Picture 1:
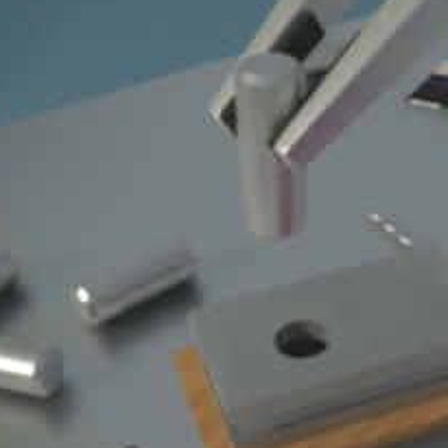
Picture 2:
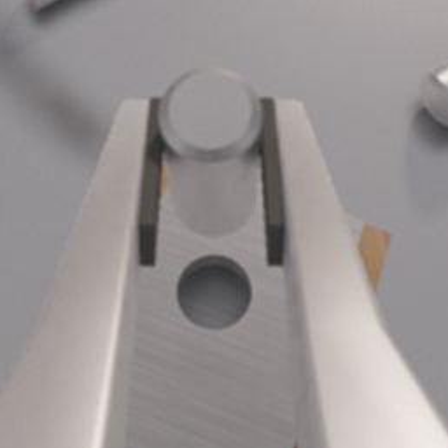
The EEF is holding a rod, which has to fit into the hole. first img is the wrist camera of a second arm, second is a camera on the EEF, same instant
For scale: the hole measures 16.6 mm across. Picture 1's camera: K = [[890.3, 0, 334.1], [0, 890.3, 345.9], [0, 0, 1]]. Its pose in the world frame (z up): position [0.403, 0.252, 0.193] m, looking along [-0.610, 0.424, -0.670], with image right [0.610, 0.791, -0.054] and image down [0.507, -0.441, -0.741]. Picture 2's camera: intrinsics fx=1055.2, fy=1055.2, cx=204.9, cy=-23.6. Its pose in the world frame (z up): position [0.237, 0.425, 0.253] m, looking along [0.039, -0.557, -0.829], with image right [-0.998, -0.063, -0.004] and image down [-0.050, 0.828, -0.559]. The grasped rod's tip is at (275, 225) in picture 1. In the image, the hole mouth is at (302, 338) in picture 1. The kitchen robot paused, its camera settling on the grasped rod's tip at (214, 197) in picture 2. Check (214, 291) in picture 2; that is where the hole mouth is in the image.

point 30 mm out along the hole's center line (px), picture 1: (293, 254)
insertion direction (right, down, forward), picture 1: [0.05, 0.74, 0.67]
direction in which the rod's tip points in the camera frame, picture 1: [-0.01, 0.76, 0.65]
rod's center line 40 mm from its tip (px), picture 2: (210, 115)
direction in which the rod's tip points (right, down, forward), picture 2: [0.02, 0.50, 0.87]
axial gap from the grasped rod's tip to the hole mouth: 41.4 mm
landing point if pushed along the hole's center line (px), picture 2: (213, 269)
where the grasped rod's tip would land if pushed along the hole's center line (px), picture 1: (289, 347)
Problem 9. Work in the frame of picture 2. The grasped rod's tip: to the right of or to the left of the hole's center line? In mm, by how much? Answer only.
left, 0.1 mm
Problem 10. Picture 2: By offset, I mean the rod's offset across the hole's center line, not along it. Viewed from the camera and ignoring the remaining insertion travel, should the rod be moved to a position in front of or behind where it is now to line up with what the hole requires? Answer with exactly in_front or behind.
in_front
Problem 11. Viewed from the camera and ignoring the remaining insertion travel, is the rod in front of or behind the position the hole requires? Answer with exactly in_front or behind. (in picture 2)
behind
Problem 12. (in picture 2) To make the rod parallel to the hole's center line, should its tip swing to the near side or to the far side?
near side
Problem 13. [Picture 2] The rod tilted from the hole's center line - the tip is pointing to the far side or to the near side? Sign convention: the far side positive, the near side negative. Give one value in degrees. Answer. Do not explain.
4
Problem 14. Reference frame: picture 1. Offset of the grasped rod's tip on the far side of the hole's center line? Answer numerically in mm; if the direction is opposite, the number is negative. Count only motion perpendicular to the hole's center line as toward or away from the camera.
-2.8
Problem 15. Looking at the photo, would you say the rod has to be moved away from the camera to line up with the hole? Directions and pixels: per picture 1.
Yes
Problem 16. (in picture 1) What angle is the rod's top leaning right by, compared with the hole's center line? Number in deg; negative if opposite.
4
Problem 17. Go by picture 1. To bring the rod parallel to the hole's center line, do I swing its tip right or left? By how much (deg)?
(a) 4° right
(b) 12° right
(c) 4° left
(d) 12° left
a
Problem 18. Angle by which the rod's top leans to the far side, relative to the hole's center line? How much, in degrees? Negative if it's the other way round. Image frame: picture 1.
1
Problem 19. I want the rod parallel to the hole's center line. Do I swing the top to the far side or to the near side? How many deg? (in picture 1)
near side, 1°
